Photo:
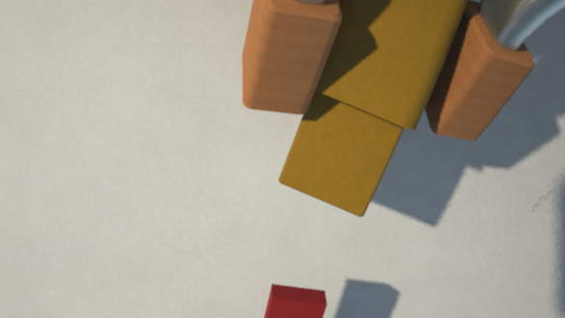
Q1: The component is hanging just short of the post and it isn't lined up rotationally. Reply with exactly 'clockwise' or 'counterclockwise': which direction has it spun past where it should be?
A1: clockwise
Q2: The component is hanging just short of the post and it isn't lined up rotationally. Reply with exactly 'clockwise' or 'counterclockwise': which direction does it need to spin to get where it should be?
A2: counterclockwise
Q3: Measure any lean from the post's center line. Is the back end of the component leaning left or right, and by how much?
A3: Right, 9°
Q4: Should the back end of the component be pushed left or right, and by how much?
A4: Left, 9°
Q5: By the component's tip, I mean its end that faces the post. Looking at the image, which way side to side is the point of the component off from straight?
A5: Left
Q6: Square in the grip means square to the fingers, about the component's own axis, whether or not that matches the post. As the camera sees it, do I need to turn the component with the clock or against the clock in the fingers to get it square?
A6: against
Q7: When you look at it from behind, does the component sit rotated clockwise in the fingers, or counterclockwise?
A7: clockwise
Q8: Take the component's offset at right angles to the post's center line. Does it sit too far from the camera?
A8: Yes.
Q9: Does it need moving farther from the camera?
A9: No.
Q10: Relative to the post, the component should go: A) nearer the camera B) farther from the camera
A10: A
